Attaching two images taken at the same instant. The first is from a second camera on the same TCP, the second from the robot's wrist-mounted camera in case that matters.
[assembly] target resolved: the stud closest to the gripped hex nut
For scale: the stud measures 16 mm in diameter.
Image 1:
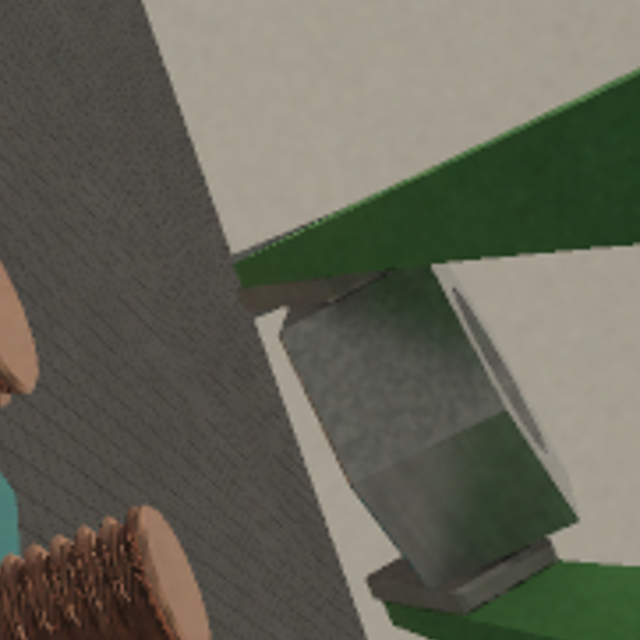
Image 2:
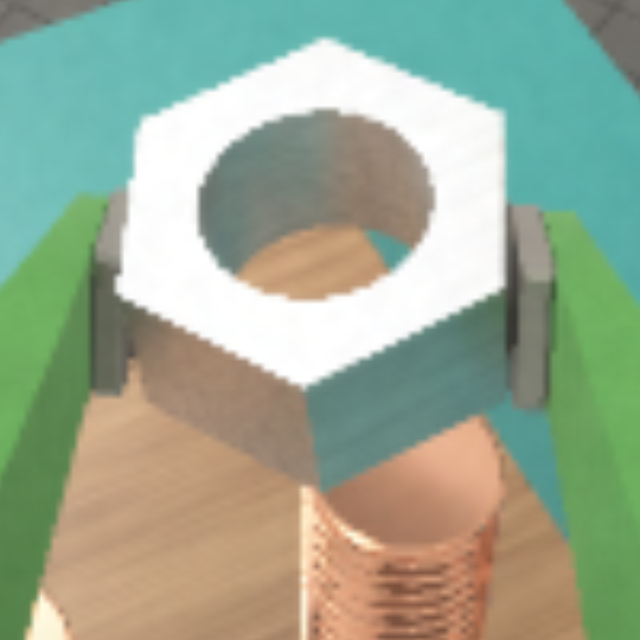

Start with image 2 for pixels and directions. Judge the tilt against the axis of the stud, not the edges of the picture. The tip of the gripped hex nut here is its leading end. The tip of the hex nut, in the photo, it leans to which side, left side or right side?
right
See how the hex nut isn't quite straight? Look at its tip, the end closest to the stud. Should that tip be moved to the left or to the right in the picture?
Left
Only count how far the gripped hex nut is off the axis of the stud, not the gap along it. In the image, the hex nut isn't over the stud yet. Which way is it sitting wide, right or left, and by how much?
Left, 6.4 mm
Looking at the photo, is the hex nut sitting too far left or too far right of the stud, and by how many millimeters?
Too far left, 6.4 mm
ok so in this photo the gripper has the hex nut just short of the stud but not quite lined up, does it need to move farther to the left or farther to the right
farther to the right
